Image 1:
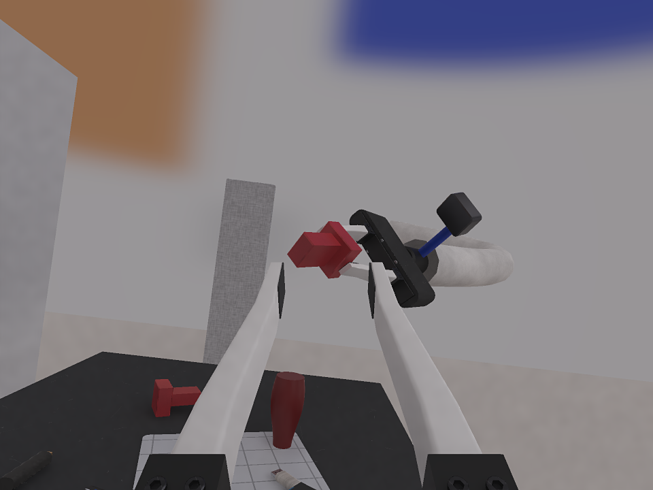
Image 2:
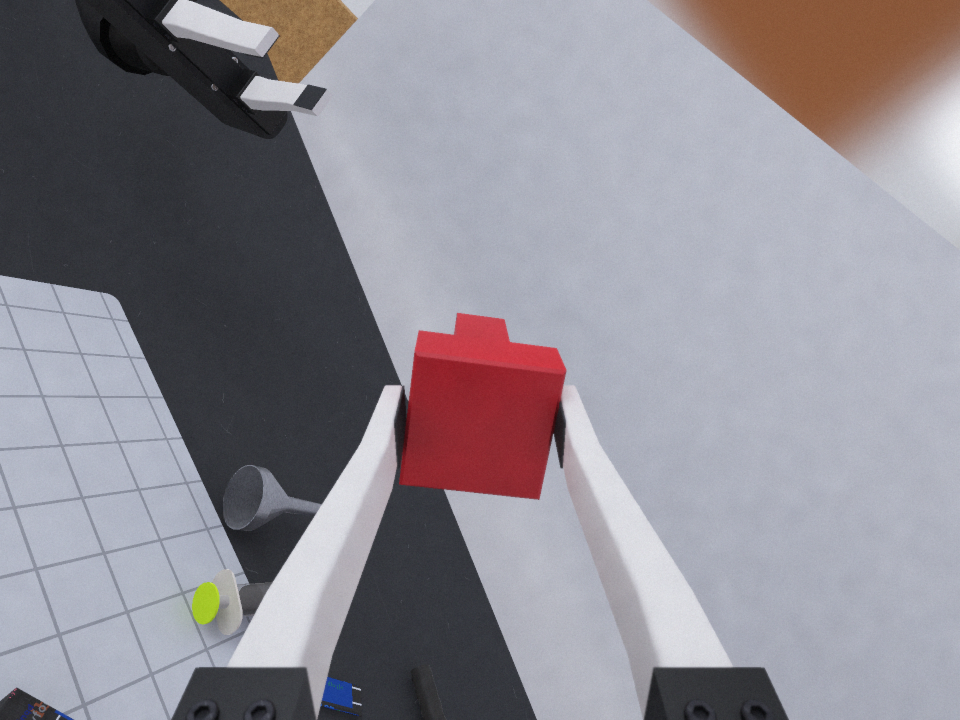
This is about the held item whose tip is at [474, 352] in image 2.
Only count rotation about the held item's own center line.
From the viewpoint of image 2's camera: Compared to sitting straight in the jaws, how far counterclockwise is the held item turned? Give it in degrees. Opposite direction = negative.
-8
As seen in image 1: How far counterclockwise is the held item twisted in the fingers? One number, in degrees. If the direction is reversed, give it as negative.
8
